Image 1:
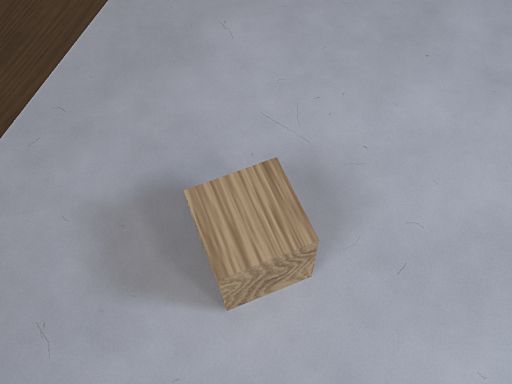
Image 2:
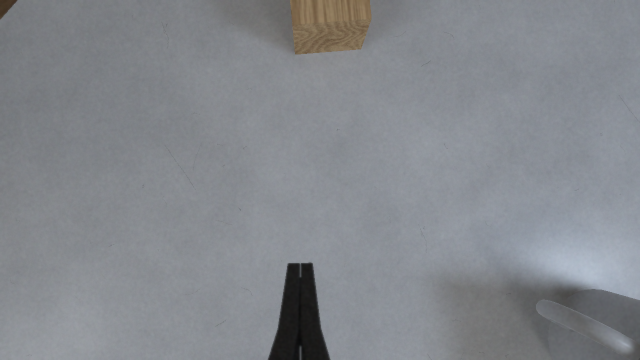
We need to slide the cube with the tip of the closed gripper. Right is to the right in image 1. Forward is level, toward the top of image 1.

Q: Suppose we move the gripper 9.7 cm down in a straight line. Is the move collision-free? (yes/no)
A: yes
